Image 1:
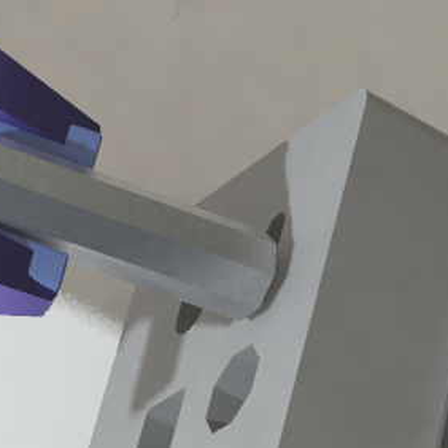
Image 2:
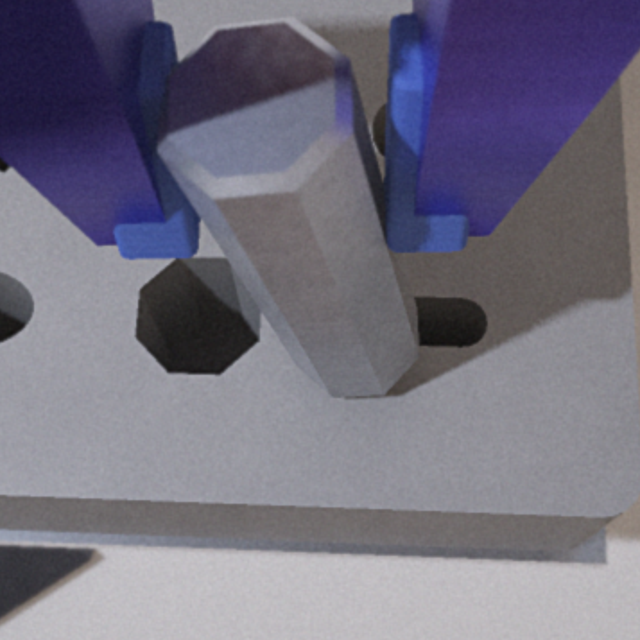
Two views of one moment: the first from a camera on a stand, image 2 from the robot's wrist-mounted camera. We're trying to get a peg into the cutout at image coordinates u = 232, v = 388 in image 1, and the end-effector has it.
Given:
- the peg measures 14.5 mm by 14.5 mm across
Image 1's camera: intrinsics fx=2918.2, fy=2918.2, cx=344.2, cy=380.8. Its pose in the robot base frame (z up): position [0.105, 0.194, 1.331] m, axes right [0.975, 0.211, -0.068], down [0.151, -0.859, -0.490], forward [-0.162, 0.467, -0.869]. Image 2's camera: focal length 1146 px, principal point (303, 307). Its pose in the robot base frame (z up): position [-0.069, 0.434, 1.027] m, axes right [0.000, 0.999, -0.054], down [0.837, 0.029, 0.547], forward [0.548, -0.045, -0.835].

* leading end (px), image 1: (258, 278)
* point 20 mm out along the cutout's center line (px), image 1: (129, 337)
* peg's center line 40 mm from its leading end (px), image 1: (46, 203)
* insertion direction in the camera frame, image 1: [0.82, 0.41, 0.39]
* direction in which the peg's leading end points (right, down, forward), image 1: [0.84, 0.28, 0.46]
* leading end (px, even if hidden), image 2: (357, 339)
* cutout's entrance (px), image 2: (198, 314)
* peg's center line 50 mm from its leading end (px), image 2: (269, 141)
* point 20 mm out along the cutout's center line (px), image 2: (176, 251)
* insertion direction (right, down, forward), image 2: [0.03, 0.34, 0.94]
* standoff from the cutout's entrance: 2.0 mm
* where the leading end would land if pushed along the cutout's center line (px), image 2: (357, 345)
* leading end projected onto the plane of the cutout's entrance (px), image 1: (268, 283)

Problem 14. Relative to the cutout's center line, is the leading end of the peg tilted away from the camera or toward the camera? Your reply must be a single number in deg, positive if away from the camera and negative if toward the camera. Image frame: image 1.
4.7

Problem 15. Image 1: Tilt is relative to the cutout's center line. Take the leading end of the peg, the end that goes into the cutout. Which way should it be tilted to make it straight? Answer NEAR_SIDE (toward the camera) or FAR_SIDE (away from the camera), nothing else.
NEAR_SIDE

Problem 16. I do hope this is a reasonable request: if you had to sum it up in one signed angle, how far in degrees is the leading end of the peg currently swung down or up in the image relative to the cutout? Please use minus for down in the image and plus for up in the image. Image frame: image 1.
+7.1°

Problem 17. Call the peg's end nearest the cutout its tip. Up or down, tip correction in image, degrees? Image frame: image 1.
Down 7.1°

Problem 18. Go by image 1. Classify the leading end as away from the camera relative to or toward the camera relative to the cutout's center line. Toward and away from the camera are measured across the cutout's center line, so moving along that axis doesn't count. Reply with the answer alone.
away

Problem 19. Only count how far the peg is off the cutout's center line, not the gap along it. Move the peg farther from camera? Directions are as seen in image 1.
No
